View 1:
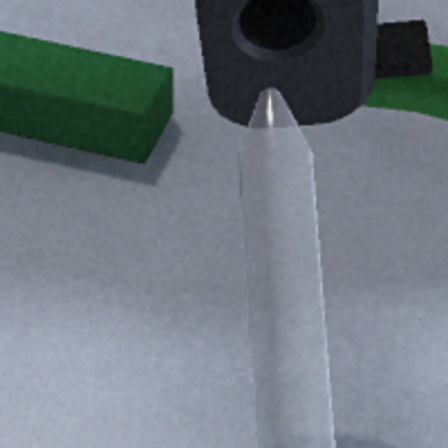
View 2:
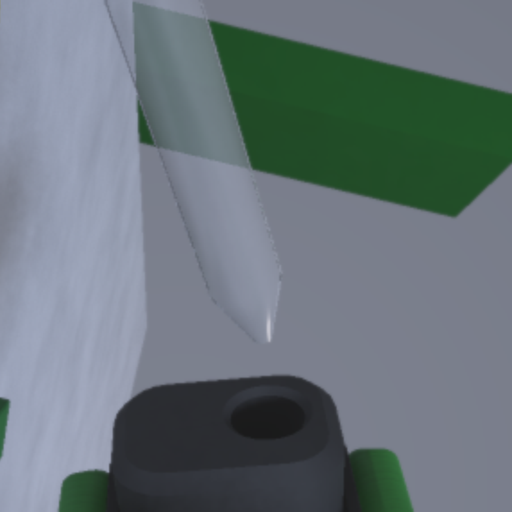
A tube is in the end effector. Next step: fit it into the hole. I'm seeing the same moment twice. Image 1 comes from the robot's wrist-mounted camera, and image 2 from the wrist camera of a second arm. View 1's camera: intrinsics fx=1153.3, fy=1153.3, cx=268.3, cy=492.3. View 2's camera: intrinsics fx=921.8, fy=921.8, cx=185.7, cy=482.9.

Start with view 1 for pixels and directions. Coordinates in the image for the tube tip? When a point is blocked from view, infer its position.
x=270, y=92

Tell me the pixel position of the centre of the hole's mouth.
x=278, y=27

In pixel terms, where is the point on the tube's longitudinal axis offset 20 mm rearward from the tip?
x=280, y=239

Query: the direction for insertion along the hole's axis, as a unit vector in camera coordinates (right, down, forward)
[-0.06, -0.92, 0.38]

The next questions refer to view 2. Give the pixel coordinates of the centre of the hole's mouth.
x=267, y=411

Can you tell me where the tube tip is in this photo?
x=263, y=338

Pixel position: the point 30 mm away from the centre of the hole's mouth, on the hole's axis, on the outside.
x=259, y=207

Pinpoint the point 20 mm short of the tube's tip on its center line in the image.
x=218, y=202

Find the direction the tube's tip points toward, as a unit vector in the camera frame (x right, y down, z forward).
[0.32, 0.71, 0.63]

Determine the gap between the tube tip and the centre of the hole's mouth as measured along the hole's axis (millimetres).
11

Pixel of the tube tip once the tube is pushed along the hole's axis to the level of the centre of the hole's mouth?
x=265, y=404

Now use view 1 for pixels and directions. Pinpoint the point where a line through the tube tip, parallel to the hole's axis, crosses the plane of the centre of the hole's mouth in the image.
x=265, y=28

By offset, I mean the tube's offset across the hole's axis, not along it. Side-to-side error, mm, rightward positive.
-2 mm

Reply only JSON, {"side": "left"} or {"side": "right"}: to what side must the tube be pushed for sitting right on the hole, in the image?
{"side": "right"}

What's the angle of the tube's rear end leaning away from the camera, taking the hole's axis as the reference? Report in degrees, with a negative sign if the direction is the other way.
13

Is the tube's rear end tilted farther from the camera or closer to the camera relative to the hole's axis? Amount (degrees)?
13° farther
